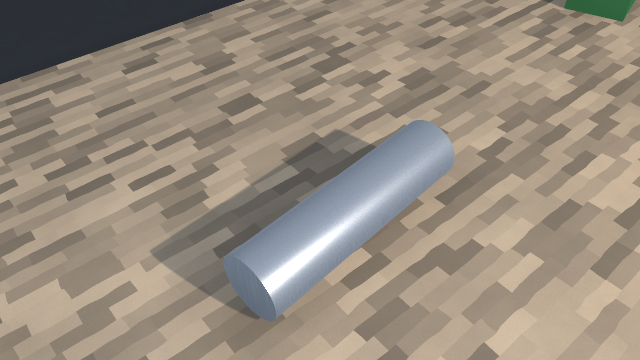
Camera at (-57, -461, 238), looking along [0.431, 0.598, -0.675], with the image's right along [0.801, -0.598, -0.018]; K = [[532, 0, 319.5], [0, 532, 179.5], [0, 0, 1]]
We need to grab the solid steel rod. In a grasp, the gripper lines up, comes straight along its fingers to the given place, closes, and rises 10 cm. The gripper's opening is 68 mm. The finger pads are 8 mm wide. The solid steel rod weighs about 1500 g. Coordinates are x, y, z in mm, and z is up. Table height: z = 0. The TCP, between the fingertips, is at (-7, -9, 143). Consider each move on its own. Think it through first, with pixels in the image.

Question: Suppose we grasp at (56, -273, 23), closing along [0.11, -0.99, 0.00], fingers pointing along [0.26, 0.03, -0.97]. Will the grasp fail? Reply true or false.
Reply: Open fingertips: (250, 171) and (327, 231)
Their height above the table: 23 mm
Way in: a finger hits the solid steel rod at (317, 218).
Answer: true

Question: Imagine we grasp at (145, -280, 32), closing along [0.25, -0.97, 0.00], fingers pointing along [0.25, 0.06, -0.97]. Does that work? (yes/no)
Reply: Open fingertips: (365, 114) and (458, 155)
Their height above the table: 32 mm
Way in: clear.
The fingers overlap it by 9 mm from their tips.
They meet a corner or a slope.
That's too steep for friction to hold.
Answer: no
